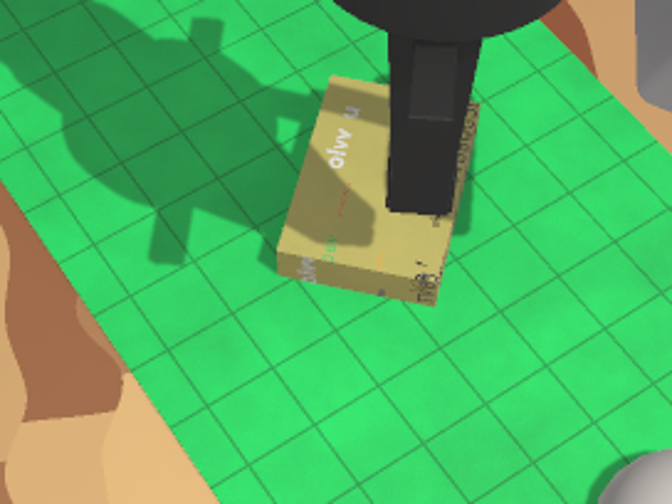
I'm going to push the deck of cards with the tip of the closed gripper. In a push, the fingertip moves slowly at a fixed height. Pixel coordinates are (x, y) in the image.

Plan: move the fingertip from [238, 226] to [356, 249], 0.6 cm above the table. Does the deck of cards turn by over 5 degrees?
Yes
